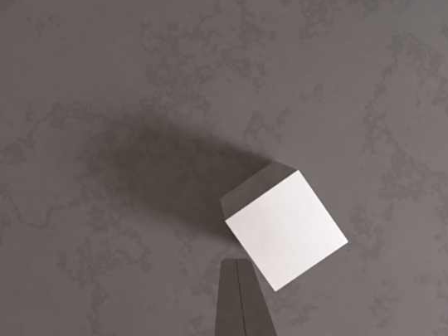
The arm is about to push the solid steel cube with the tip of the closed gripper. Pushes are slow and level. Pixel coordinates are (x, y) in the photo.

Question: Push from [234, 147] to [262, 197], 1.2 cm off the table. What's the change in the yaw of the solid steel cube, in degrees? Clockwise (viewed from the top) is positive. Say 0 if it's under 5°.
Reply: 0

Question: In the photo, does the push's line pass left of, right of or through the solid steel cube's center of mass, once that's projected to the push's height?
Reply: Through it

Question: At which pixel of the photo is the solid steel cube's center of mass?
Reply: [274, 217]

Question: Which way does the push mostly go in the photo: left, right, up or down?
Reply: down
